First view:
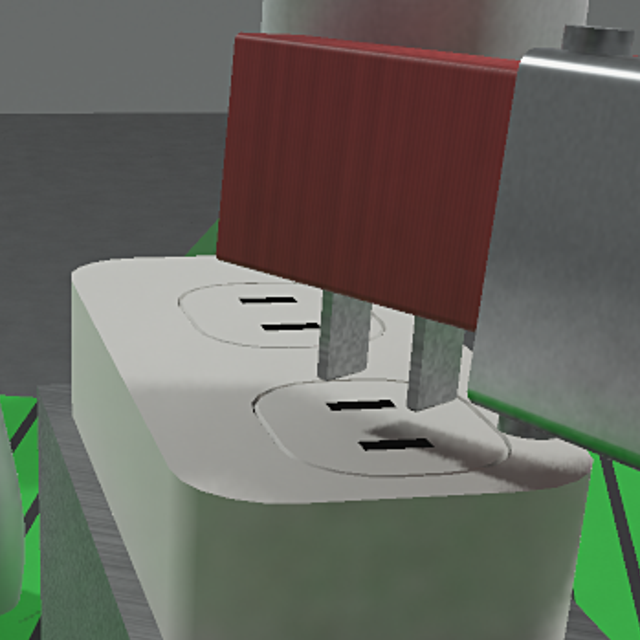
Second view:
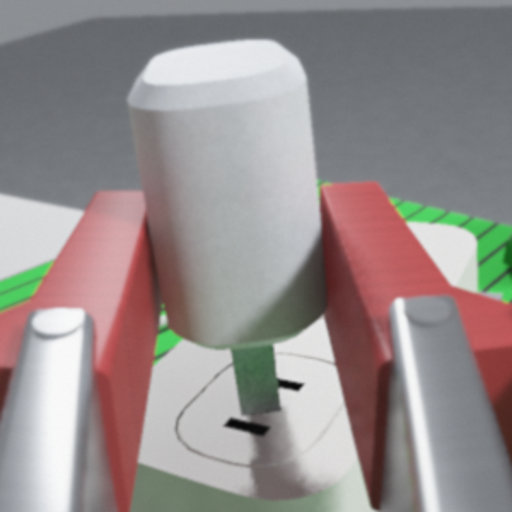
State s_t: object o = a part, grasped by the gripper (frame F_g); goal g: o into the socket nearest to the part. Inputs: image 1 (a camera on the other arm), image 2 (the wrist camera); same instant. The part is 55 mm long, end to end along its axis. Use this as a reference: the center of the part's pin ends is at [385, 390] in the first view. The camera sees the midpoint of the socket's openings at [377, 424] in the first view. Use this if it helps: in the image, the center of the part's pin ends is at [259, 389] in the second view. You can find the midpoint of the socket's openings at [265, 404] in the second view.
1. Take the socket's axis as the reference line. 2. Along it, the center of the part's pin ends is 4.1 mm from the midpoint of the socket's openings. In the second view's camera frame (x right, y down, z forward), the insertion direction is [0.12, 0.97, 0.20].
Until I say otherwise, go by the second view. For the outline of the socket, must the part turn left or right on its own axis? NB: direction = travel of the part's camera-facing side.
Left

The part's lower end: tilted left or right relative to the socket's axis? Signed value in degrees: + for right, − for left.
0

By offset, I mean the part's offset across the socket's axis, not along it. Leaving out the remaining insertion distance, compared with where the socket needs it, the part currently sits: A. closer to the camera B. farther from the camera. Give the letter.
A

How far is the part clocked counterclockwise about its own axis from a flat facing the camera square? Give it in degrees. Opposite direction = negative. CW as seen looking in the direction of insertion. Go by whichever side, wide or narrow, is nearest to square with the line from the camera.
-2
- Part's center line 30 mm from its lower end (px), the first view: [412, 91]
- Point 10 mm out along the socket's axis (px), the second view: [258, 356]
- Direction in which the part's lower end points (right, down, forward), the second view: [0.12, 0.97, 0.20]
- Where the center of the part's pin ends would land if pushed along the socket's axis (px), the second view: [262, 408]
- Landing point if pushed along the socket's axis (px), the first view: [381, 427]
